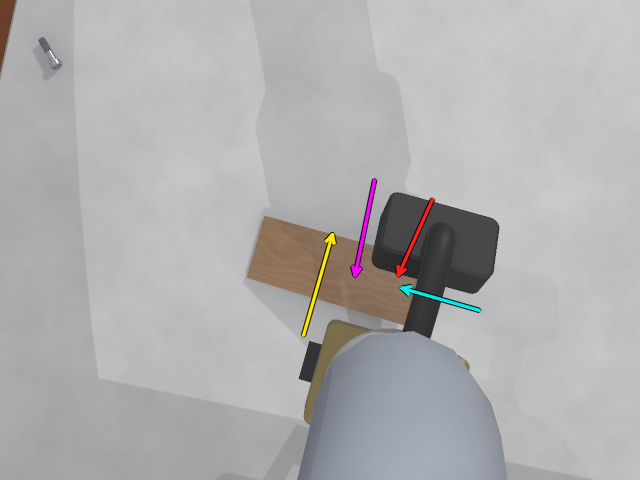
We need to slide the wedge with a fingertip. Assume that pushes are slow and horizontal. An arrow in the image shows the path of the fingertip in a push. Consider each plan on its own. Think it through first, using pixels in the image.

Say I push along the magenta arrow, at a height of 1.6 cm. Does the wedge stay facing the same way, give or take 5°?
Center of mass: (354, 275)
Path: (374, 180) to (355, 275)
The line of the push goes through the center of mass.
That leaves almost no lever to turn it.
Answer: Yes

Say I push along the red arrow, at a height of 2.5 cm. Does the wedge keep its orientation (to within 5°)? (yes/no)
Center of mass: (354, 275)
Path: (432, 199) to (398, 275)
Looking along the push, its line passes 2.5 cm left of the center of mass.
Pushing on the left turns it clockwise.
Answer: no

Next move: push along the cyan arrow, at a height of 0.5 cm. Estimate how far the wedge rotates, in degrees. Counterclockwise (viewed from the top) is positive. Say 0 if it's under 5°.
Center of mass: (354, 275)
Path: (479, 310) to (402, 288)
The line of the push goes through the center of mass.
That leaves almost no lever to turn it.
Answer: 0
